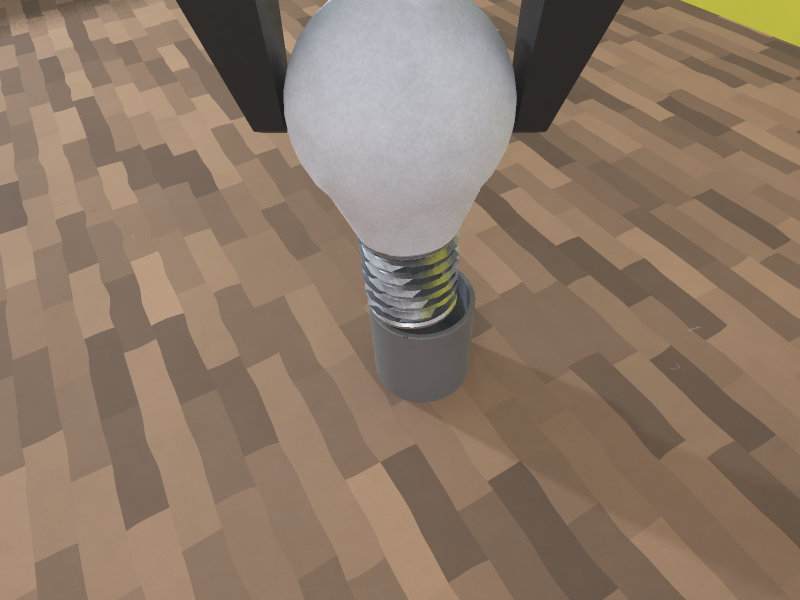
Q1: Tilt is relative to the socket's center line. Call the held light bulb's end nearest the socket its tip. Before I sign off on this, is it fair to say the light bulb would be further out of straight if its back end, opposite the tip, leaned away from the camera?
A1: Yes

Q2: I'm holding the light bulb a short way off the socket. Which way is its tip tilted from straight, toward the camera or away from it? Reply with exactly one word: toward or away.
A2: toward

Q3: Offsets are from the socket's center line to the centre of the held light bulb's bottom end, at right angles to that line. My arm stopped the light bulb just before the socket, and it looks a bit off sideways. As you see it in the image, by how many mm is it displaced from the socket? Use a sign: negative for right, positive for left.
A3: +2.6 mm

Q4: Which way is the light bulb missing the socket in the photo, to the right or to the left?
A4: It's missing it to the left.

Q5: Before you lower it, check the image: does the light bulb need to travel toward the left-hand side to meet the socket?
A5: No

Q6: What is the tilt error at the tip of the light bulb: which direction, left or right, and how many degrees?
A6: Right, 2°

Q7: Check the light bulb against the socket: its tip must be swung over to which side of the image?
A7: Left

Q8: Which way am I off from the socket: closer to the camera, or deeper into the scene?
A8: Closer to the camera.
